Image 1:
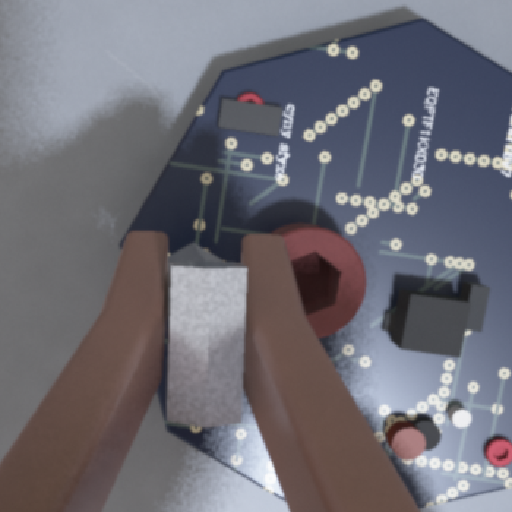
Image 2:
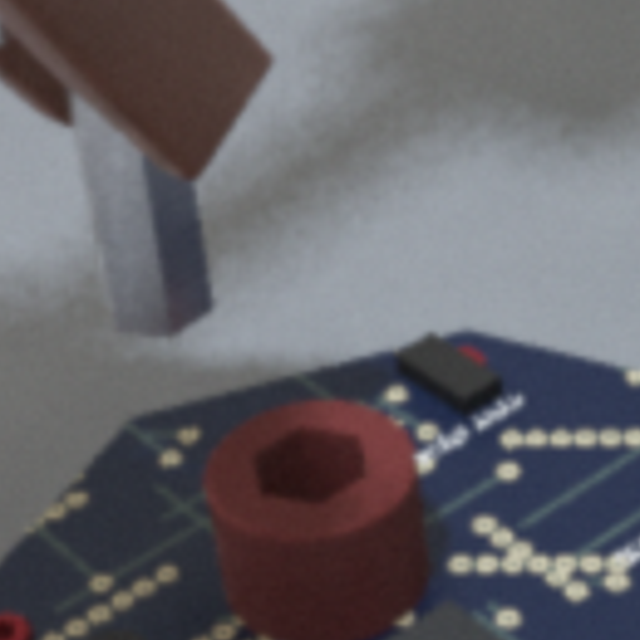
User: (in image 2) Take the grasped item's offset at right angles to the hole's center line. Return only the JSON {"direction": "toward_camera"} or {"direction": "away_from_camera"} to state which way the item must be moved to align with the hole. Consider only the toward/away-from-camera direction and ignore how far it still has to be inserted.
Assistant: {"direction": "toward_camera"}

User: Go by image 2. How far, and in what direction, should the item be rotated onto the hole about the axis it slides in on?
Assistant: 7 degrees clockwise

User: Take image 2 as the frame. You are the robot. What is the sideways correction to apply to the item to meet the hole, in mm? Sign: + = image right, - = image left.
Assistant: +10.2 mm

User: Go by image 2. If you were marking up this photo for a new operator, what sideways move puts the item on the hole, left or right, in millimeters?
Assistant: Right, 10.2 mm
